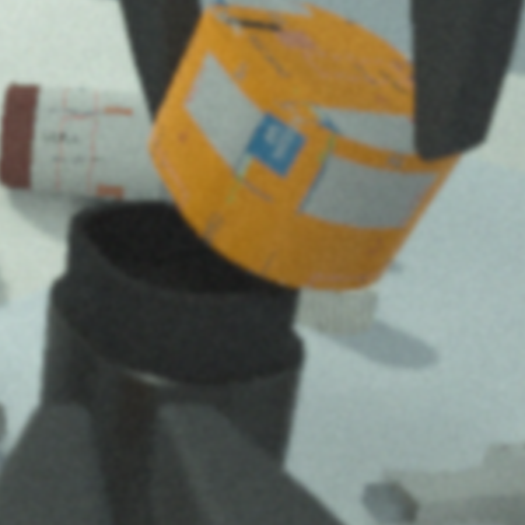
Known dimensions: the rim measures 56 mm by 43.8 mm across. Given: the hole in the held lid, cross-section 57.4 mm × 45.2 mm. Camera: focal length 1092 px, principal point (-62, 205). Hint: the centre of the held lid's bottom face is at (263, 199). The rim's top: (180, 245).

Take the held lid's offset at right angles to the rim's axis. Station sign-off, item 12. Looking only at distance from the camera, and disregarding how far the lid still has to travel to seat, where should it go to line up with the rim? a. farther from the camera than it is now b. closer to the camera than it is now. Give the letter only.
b

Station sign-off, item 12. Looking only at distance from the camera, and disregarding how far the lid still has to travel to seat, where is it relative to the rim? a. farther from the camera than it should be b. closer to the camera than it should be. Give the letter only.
a

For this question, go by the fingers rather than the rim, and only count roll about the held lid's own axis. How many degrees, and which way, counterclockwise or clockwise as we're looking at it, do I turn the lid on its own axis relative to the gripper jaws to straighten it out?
11.8 degrees counterclockwise

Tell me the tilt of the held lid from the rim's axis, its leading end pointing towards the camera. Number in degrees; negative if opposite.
-11.0

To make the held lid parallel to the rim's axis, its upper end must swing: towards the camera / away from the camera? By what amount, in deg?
away, 11.0 degrees
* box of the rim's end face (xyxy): [68, 199, 301, 302]
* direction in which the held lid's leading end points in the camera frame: [-0.25, 0.78, 0.58]
